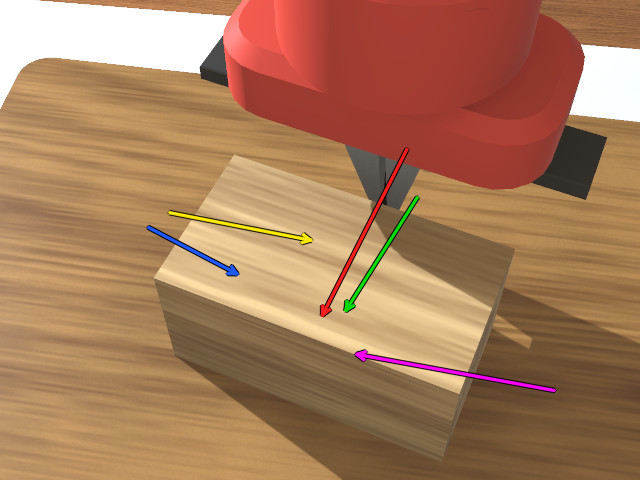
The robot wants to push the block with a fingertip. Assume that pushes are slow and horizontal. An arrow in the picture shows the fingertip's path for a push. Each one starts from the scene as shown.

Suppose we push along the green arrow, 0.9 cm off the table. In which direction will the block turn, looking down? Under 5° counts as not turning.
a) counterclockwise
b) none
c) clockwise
b

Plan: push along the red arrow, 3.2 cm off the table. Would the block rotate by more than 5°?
No.

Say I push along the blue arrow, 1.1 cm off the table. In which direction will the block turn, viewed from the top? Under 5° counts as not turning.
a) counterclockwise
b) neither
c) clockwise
b
